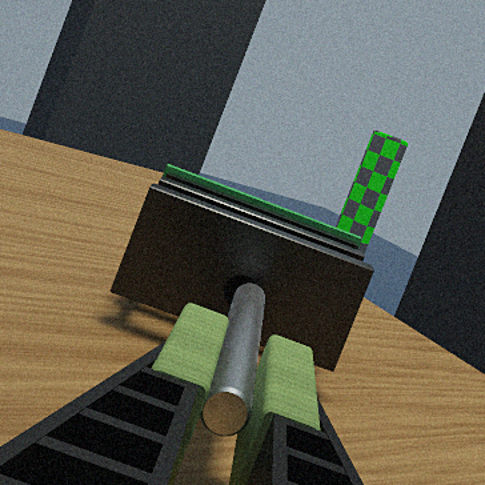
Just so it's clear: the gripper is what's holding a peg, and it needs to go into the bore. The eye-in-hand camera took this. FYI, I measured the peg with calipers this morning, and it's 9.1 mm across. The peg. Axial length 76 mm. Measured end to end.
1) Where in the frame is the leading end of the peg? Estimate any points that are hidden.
(249, 298)
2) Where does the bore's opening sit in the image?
(240, 291)
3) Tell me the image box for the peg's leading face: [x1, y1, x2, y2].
[236, 284, 263, 311]
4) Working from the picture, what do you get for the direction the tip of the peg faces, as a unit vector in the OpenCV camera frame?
[-0.03, -0.06, 1.00]
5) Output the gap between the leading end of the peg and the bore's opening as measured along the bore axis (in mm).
8.2 mm
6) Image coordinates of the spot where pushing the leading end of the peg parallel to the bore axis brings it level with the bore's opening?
(250, 290)
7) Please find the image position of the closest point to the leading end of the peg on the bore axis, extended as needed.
(239, 299)
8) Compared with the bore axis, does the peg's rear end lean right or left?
left
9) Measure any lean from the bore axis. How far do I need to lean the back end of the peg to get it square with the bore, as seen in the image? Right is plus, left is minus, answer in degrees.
2°
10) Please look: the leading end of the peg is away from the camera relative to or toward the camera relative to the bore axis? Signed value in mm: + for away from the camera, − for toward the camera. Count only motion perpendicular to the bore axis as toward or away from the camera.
-0.5
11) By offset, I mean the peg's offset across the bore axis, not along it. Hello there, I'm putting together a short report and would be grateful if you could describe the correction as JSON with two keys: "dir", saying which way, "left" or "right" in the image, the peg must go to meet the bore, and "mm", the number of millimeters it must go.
{"dir": "left", "mm": 2.8}
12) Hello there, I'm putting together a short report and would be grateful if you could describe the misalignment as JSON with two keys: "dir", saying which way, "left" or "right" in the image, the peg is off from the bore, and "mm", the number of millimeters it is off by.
{"dir": "right", "mm": 2.8}
